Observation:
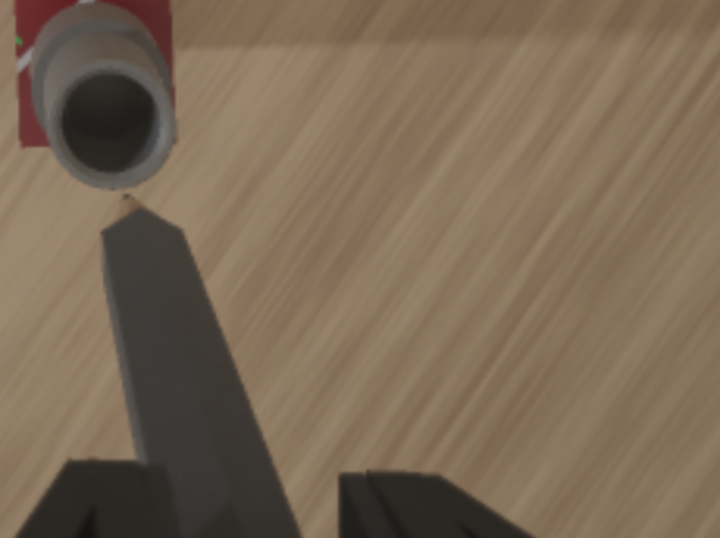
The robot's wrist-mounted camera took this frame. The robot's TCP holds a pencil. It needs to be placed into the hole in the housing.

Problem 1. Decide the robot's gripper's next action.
It's lined up and straight, so guide it straight in.

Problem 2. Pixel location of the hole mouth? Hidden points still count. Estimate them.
(111, 125)

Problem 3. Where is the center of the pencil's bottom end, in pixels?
(126, 198)

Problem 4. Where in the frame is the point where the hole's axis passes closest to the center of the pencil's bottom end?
(132, 197)

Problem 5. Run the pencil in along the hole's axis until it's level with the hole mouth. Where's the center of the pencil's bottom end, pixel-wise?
(107, 125)

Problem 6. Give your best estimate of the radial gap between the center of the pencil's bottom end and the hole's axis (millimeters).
0.6 mm

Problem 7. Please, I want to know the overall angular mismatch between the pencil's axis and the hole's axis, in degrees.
0°
